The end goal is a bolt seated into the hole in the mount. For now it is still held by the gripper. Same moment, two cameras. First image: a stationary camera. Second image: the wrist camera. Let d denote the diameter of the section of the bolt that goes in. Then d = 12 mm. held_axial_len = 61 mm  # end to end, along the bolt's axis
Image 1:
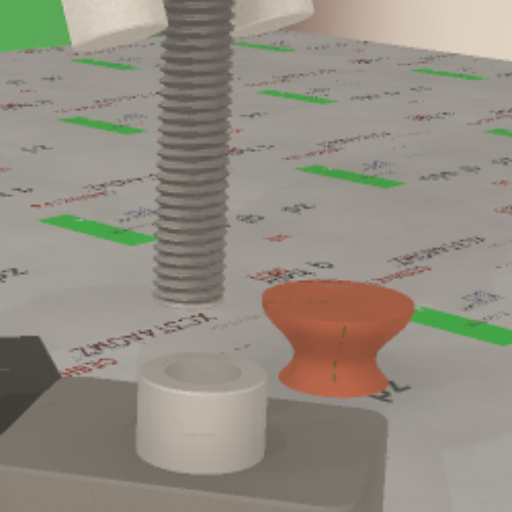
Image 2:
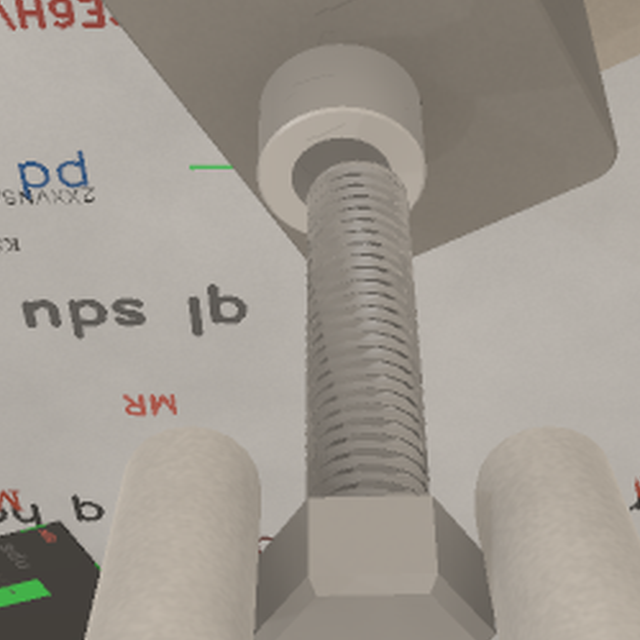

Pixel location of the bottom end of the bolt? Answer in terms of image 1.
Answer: (188, 300)

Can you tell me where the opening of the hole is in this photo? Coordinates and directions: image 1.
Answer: (203, 371)

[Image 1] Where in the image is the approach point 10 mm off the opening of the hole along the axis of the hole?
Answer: (205, 311)

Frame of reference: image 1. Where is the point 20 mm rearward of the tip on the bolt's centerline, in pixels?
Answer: (192, 179)

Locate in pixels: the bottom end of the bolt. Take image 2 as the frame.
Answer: (357, 198)

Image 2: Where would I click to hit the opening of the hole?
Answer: (341, 177)

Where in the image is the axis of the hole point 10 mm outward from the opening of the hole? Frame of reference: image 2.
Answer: (343, 231)

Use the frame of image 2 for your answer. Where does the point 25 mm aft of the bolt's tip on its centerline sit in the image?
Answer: (362, 354)

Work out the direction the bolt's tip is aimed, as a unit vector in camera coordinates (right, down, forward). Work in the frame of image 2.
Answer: [0.00, -0.73, 0.68]

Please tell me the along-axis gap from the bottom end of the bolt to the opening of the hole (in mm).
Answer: 10.4

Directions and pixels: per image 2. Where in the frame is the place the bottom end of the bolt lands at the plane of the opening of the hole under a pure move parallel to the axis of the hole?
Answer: (355, 142)

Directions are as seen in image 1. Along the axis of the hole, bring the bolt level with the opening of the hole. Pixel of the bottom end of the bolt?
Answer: (185, 361)

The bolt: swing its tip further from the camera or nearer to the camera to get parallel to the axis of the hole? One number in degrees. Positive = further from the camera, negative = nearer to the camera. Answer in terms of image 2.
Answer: 0

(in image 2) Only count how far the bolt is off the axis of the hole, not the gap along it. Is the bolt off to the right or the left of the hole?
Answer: It's off to the right.

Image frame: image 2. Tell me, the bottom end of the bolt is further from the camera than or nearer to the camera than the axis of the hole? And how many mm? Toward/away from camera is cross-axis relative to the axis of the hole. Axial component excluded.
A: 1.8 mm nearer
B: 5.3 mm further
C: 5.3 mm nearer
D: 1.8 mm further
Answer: C

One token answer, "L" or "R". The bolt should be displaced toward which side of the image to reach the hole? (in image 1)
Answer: R

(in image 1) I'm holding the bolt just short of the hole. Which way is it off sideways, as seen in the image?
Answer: Left.
